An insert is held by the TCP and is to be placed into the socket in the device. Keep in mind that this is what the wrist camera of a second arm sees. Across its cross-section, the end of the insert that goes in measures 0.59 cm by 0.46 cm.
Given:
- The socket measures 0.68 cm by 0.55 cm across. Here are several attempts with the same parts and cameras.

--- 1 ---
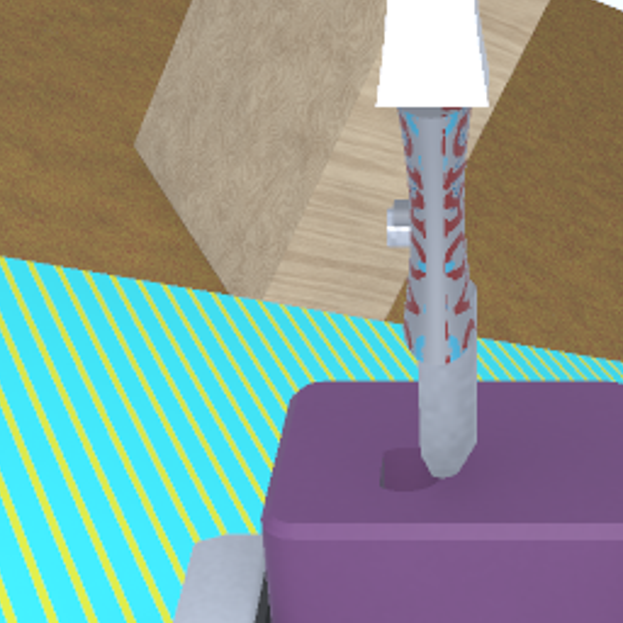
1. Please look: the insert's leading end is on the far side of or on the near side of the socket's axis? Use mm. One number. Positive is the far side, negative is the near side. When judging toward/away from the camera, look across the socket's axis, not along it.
-0.3
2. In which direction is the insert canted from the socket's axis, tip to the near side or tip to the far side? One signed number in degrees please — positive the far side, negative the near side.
0
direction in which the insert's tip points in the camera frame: [0.00, 0.86, 0.50]
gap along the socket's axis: 0.2 mm

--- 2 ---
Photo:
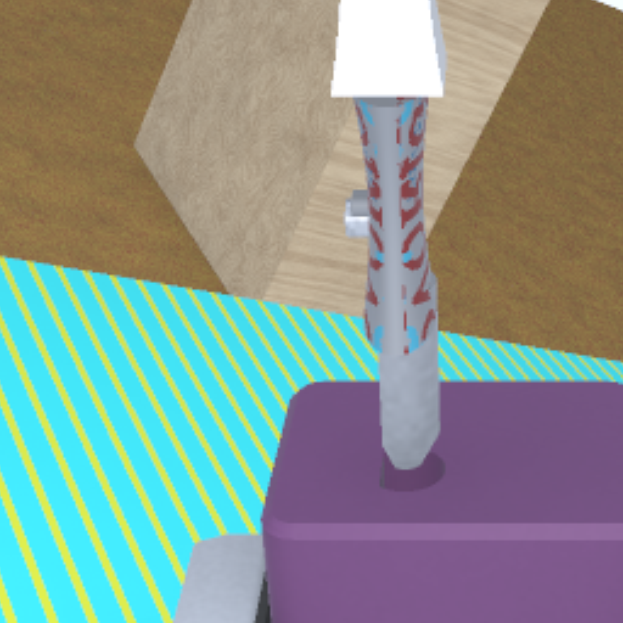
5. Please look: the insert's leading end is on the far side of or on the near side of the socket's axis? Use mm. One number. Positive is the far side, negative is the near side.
0.0
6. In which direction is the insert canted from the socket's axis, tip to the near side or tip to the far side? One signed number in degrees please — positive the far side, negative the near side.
0
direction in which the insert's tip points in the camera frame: [0.00, 0.86, 0.50]
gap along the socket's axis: 0.9 mm

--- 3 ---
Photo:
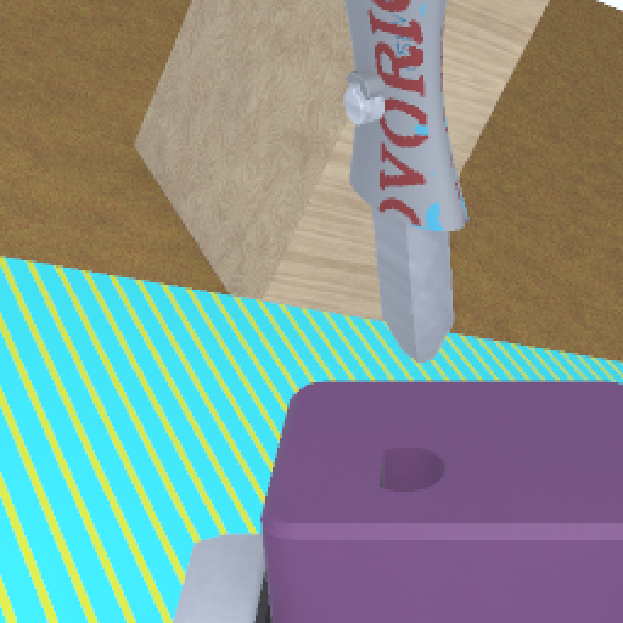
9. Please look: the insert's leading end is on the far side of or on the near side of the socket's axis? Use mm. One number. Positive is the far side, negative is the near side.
-0.9
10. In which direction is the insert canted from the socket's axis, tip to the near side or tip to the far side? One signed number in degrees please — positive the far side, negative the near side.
3
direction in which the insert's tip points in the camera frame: [0.03, 0.83, 0.56]
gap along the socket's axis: 11.7 mm

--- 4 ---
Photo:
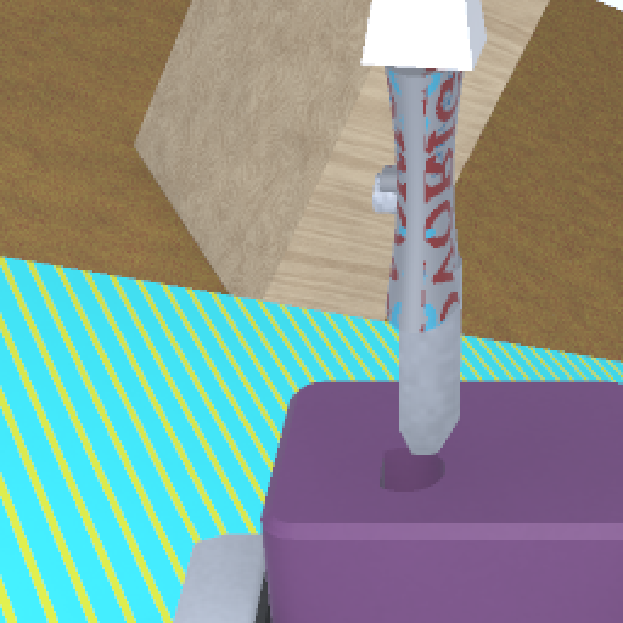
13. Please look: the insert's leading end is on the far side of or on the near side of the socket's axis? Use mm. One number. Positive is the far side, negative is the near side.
-0.4
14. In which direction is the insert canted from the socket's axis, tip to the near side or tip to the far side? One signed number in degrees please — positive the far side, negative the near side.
-2
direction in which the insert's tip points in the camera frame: [-0.03, 0.88, 0.47]
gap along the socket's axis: 2.5 mm

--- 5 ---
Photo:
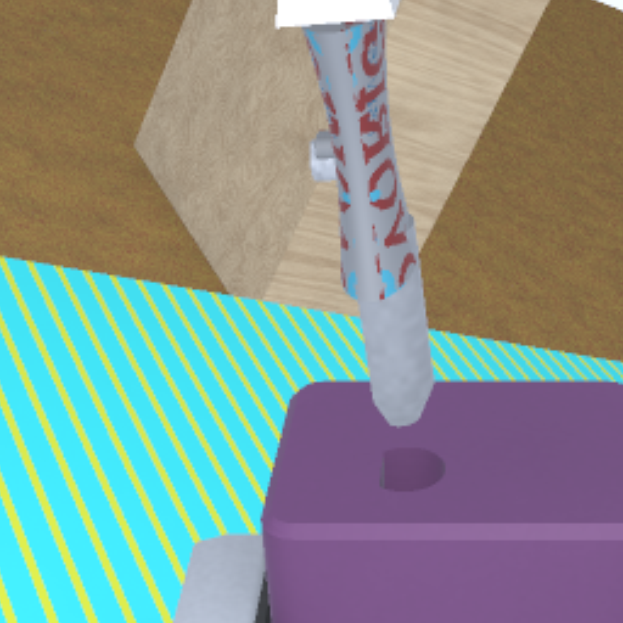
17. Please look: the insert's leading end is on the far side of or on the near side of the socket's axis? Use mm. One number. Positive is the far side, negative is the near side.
-2.7
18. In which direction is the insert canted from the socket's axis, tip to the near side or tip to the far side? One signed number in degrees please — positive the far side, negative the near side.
-1
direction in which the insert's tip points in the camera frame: [0.09, 0.86, 0.50]
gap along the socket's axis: 6.9 mm

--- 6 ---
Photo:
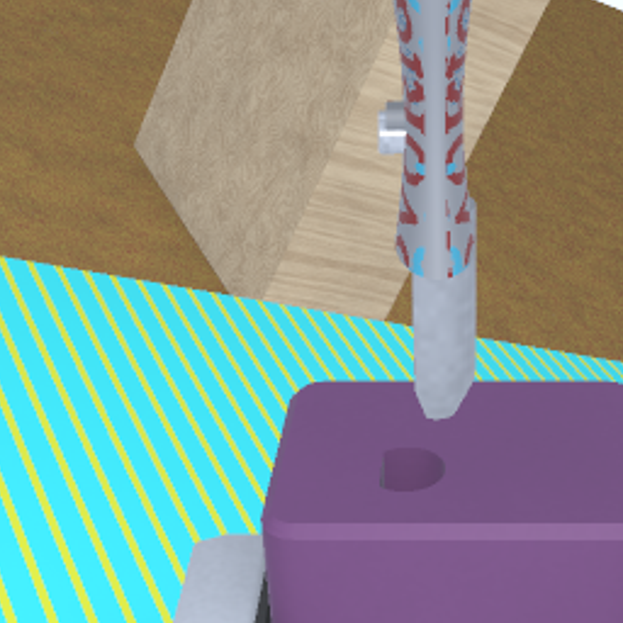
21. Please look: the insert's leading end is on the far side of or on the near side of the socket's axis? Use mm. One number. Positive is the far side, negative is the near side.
-6.4
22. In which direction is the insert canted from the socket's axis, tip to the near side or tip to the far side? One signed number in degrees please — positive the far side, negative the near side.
-3
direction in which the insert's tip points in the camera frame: [-0.01, 0.89, 0.46]
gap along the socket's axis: 9.7 mm

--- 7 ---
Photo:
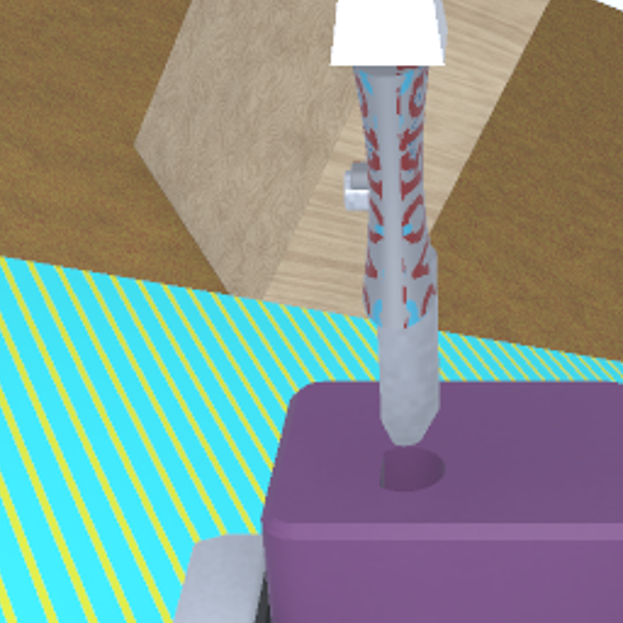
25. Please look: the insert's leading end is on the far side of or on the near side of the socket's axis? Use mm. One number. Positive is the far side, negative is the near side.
0.4
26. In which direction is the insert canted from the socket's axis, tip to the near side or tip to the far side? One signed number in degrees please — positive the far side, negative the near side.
0
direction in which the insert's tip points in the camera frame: [0.00, 0.86, 0.51]
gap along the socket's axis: 3.0 mm

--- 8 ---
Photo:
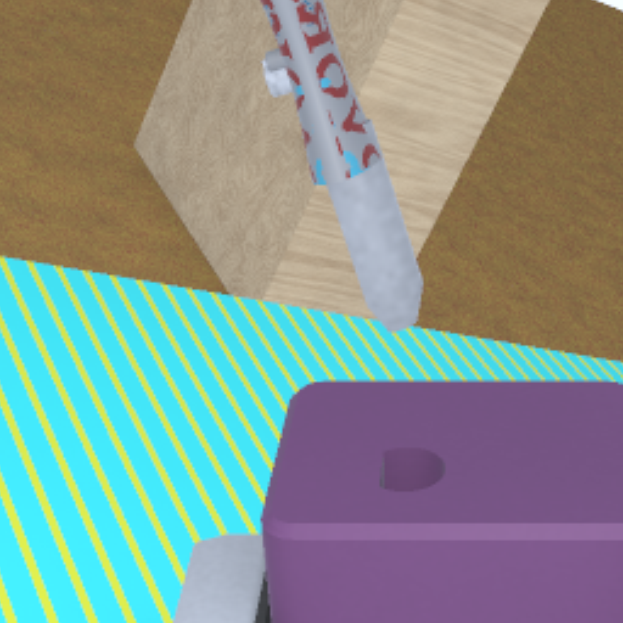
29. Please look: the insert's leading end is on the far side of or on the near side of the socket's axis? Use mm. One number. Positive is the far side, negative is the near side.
4.2
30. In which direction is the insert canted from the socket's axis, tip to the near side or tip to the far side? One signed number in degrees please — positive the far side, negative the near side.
-13
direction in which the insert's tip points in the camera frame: [0.28, 0.91, 0.31]
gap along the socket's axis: 11.5 mm
